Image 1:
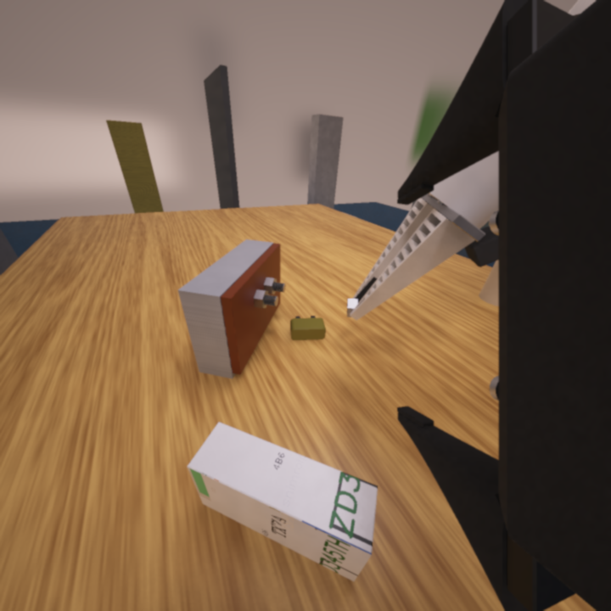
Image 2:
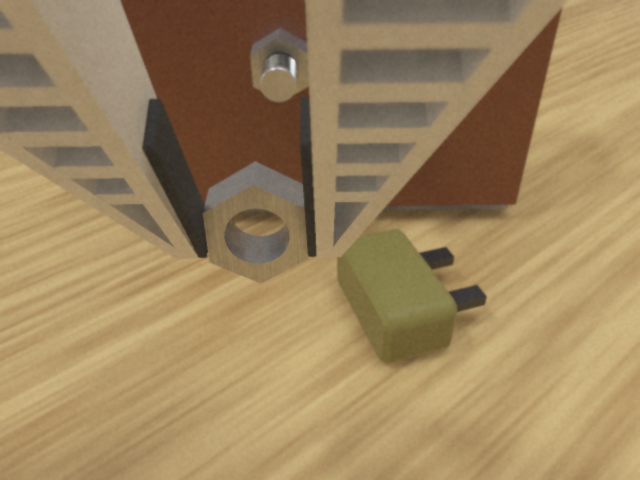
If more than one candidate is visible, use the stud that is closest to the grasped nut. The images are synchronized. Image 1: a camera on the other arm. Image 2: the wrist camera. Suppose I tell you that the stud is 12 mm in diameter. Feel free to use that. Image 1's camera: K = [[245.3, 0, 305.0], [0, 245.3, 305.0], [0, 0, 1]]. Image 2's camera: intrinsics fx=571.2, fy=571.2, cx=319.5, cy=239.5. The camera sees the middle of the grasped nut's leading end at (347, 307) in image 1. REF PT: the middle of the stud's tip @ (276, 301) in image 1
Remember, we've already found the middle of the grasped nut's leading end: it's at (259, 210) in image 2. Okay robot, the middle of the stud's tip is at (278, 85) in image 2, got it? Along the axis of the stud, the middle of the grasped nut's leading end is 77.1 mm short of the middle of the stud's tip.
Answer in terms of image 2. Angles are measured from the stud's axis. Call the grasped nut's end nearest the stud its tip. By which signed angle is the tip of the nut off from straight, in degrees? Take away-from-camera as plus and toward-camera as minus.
+5°

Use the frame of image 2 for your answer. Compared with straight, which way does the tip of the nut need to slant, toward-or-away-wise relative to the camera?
Toward the camera

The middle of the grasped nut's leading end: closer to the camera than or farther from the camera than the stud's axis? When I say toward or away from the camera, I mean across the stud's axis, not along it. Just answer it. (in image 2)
closer
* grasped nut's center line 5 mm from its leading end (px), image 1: (351, 307)
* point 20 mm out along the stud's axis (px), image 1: (294, 303)
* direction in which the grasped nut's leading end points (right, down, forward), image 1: [-0.99, -0.05, 0.15]
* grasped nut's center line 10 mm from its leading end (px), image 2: (257, 236)
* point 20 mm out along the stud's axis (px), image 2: (274, 112)
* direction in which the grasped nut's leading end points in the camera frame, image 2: [-0.04, -0.54, 0.84]
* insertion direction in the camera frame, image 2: [0.00, -0.61, 0.79]
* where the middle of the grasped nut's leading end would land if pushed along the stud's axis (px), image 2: (279, 70)
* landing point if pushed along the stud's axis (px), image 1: (276, 297)

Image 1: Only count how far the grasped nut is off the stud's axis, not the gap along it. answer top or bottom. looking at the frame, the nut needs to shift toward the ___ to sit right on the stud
bottom
